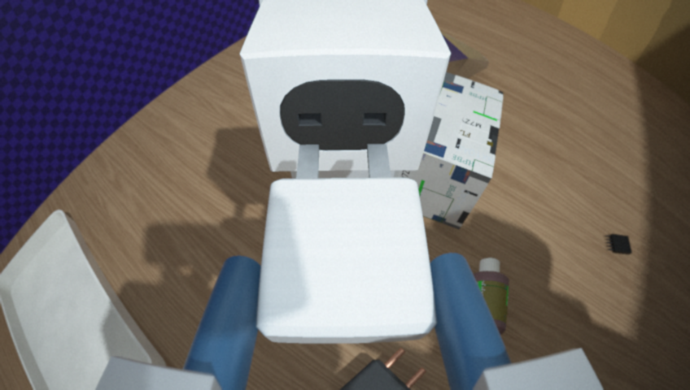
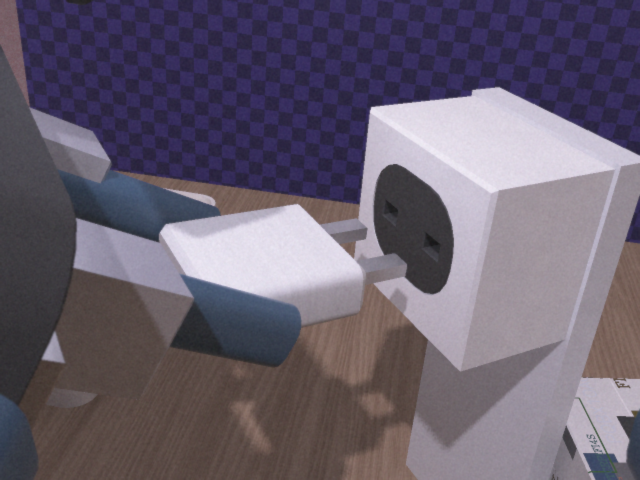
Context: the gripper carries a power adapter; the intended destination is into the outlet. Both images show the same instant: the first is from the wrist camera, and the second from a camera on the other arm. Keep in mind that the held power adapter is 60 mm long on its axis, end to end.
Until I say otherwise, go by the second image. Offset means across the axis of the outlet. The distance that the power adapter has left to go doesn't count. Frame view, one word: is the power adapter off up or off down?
down

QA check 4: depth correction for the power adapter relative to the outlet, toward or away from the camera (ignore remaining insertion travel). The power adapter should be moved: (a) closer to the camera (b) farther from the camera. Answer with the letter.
a

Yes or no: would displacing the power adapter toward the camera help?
Yes
